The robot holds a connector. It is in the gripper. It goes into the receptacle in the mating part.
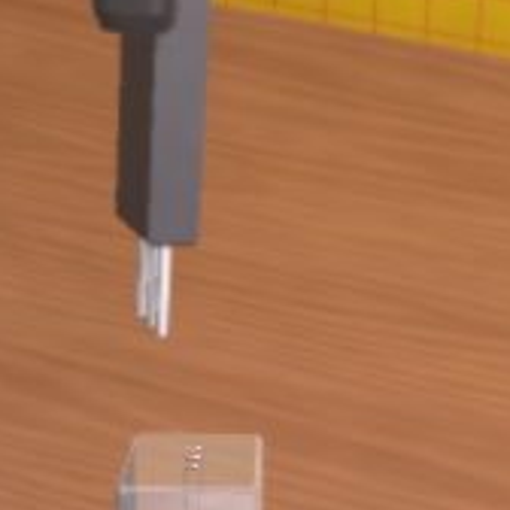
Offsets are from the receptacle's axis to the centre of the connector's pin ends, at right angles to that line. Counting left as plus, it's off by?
2.8 mm
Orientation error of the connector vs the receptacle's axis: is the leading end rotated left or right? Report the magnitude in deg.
Left, 3.6°
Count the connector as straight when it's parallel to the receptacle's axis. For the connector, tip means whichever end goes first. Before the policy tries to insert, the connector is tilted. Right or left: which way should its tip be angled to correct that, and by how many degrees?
Right, 3.6 degrees
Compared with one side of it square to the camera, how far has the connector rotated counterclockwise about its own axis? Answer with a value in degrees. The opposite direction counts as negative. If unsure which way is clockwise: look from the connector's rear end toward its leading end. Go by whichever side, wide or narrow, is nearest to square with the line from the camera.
16.6
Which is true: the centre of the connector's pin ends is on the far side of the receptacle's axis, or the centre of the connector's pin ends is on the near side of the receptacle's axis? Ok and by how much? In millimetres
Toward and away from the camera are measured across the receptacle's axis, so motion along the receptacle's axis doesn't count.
Far side, 2.5 mm
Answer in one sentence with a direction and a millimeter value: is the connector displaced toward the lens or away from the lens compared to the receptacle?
It is displaced 2.5 mm away from the lens.
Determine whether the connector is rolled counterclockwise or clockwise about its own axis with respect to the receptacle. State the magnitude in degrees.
Counterclockwise, 20.6°
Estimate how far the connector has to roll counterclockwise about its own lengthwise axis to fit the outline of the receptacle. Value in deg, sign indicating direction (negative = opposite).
-20.6
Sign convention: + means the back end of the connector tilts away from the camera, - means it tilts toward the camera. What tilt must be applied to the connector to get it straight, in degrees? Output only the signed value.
+5.3
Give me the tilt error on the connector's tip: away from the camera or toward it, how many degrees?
Away from the camera, 5.3°
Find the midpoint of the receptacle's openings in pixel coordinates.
(193, 458)
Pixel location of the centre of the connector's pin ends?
(151, 323)
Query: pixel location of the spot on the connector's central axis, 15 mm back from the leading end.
(160, 107)
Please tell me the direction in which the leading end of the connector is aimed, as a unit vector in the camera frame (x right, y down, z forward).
[-0.07, 0.91, 0.42]
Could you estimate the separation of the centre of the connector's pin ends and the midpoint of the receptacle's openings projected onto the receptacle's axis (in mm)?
9.3 mm
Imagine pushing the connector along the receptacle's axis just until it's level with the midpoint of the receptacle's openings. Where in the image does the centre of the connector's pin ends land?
(154, 449)
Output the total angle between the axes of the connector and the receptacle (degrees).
6.4°
